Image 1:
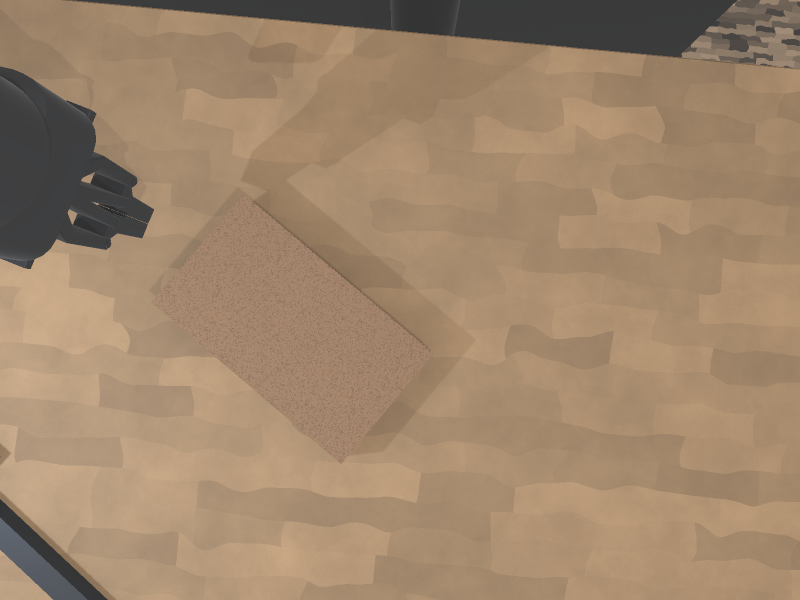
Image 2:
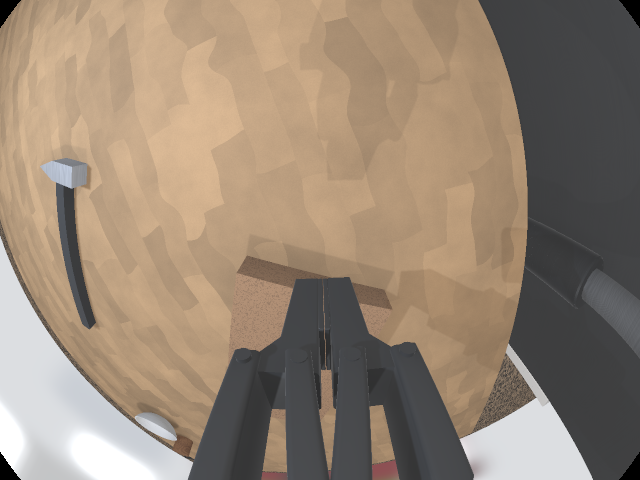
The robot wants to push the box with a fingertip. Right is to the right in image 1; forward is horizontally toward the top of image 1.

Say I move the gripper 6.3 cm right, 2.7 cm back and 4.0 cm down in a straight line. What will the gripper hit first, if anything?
Nothing
